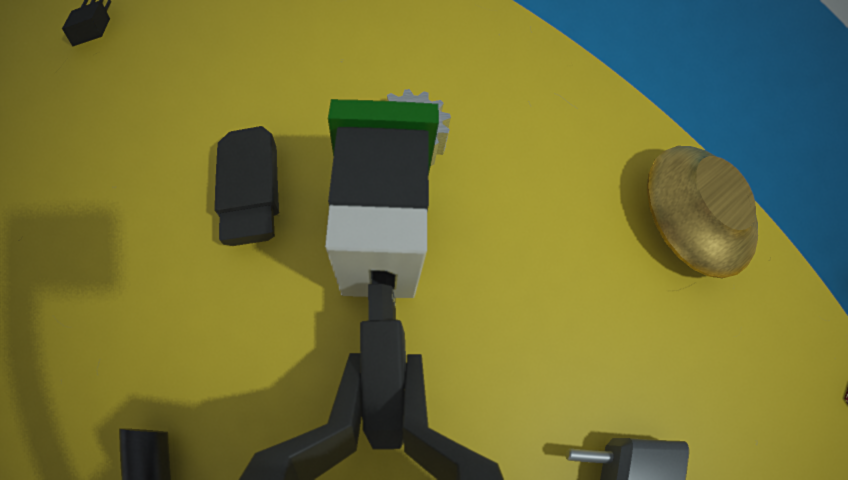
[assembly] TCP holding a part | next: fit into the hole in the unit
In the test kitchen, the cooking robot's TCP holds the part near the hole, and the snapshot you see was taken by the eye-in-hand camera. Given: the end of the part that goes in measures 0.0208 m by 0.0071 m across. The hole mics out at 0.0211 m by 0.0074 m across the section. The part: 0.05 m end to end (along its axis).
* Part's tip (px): (382, 292)
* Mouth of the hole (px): (383, 281)
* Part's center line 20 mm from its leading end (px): (384, 353)
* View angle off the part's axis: 75.0 deg
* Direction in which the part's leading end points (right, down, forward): [-0.05, -0.92, 0.38]
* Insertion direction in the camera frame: [0.00, -0.92, 0.40]
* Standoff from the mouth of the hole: 1 mm
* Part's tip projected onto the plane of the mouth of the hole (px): (383, 287)
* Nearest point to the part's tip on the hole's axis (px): (383, 286)
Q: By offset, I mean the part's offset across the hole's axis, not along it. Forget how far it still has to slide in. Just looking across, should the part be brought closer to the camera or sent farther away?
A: closer
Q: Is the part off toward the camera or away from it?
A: away
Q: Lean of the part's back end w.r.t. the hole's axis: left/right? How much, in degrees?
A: 3.0 deg right
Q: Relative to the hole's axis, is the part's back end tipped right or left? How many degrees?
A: 3.0 deg right
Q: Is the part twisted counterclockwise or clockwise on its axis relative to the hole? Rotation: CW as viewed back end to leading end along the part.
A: Counterclockwise
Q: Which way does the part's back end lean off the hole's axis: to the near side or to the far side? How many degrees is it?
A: 1.0 deg to the far side
